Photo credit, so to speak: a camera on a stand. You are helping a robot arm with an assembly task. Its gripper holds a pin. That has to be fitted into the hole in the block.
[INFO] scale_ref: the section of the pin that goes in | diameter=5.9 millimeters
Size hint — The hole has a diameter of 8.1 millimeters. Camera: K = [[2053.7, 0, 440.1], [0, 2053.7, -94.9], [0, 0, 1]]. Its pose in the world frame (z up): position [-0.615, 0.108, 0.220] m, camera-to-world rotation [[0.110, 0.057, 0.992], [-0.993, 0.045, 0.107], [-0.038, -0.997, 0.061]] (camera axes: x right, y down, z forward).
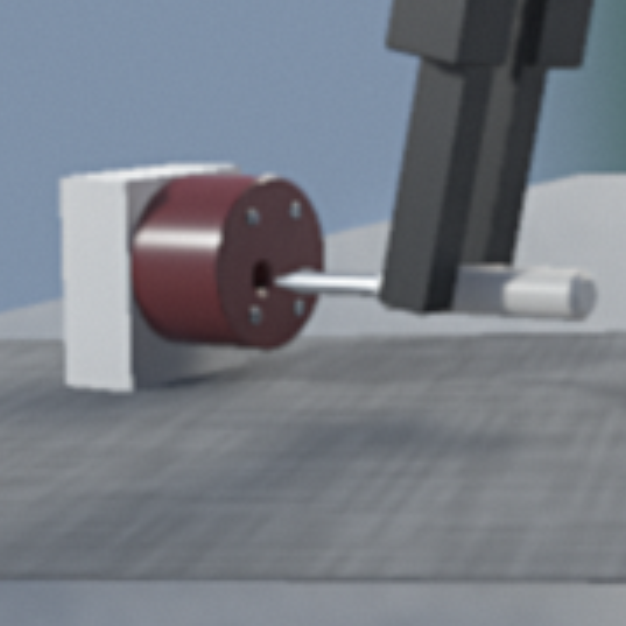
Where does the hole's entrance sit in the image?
(262, 276)
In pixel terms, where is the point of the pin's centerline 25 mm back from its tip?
(349, 284)
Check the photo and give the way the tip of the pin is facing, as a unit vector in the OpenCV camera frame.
[-0.82, 0.07, 0.57]
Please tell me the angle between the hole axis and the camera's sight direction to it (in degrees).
50
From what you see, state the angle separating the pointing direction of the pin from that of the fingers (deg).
77
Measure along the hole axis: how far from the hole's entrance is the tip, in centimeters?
1.28 cm
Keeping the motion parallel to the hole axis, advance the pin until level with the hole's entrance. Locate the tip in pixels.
(241, 279)
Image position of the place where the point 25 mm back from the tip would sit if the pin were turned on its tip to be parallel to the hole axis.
(349, 284)
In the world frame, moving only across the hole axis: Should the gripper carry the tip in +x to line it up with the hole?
yes
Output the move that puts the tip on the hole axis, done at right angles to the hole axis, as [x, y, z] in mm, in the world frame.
[8.2, -4.4, -0.3]
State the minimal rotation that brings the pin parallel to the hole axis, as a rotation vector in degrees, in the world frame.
[0, 0, 0]
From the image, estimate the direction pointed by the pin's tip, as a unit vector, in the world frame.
[0.48, 0.88, 0.00]
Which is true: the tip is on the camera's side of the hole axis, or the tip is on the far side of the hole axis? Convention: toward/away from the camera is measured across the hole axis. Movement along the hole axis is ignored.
camera's side
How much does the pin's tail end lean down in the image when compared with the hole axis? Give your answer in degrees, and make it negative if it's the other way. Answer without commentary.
0
